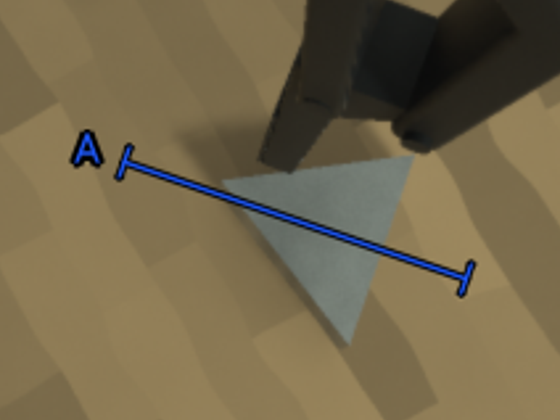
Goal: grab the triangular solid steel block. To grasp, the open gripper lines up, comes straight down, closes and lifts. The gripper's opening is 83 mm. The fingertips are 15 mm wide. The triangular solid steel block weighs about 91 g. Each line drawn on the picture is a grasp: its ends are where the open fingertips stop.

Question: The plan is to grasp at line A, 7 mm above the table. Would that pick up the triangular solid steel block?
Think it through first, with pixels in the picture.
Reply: Open fingertips: (124, 162) and (466, 278)
Way in: clear.
The fingers overlap it by 6 mm from their tips.
Width at the pads: 38 mm
Once gripped, the pads press on it head-on.
Weight: about 91 g
Center of mass: (324, 231), 5 mm horizontally from the middle of where it's gripped
The pads can hold that.
Answer: Yes.
